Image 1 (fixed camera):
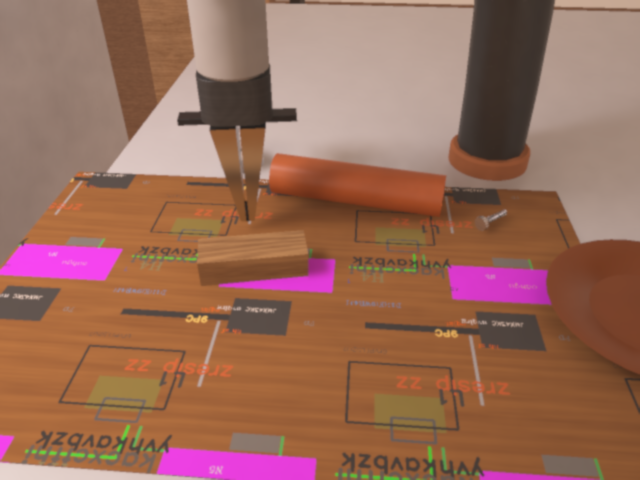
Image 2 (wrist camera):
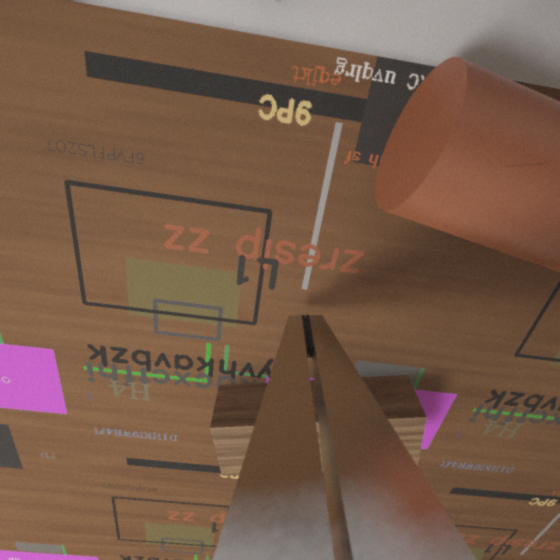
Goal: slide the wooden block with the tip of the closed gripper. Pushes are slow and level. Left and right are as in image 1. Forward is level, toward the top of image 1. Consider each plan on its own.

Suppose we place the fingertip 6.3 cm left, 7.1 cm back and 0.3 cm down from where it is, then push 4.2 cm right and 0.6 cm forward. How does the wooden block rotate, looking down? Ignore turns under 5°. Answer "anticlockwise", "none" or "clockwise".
none

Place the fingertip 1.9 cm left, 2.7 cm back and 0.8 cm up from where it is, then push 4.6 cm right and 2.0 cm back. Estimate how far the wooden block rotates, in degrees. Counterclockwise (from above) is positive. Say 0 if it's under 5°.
-11

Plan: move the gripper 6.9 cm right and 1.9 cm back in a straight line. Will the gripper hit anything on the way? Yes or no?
No

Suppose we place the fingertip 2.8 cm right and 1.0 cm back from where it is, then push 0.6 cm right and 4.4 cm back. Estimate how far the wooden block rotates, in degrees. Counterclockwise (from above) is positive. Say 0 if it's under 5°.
-18

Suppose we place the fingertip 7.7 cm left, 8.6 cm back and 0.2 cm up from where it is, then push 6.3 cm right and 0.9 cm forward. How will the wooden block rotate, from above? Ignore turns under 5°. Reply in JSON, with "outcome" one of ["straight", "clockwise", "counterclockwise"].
{"outcome": "counterclockwise"}

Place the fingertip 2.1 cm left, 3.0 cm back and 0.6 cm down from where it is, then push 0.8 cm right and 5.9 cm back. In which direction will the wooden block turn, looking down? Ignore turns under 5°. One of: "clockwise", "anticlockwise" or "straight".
anticlockwise
